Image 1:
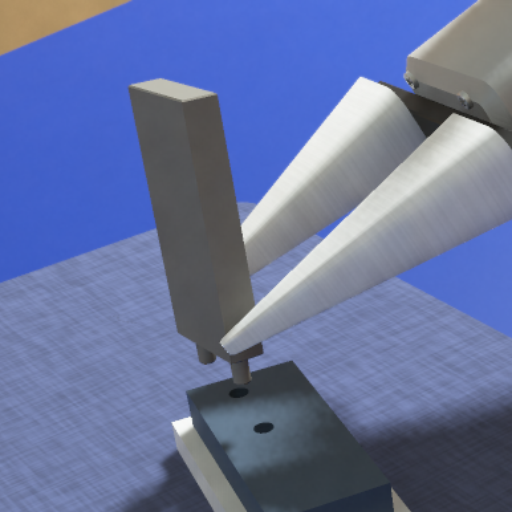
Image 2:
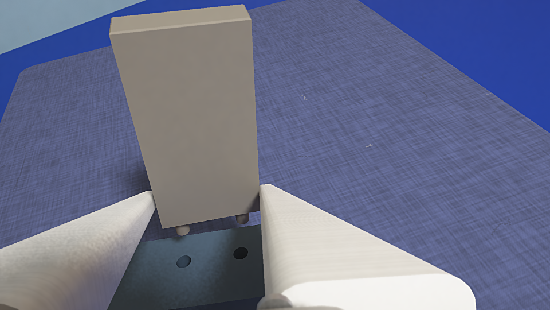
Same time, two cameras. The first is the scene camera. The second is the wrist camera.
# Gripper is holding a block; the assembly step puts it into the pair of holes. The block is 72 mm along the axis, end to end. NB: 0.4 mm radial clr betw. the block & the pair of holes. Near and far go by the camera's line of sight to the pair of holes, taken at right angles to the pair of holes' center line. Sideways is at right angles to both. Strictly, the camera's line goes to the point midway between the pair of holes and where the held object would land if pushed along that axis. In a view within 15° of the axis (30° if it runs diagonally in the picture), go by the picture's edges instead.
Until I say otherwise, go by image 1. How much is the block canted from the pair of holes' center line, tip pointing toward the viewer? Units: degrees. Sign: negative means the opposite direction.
8

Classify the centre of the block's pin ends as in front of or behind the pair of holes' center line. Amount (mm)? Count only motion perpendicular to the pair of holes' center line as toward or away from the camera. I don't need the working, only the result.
1.9 mm behind

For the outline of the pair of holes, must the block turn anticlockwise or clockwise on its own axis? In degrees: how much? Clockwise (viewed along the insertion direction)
10 deg clockwise

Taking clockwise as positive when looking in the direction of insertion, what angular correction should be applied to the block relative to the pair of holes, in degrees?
10°

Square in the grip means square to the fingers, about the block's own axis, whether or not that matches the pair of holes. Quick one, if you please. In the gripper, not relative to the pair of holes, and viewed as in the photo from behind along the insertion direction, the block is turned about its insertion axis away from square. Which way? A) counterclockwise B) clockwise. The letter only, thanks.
A

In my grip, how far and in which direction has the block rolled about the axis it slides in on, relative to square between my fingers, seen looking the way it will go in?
10° counterclockwise

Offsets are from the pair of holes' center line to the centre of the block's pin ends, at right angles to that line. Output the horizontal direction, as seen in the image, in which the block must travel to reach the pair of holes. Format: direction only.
right

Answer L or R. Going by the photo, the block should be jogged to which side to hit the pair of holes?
R
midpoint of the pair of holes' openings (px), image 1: (250, 409)
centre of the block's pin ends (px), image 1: (225, 372)
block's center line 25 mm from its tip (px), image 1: (207, 279)
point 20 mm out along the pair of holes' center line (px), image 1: (238, 342)
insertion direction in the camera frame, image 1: [0.06, 0.85, 0.52]
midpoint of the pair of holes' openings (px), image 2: (212, 257)
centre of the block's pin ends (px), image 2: (213, 225)
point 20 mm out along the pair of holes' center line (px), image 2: (197, 218)
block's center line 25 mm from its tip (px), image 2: (204, 171)
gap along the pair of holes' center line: 11.2 mm
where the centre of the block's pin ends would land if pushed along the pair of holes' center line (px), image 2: (220, 246)
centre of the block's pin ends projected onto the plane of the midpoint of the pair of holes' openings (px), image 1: (232, 409)
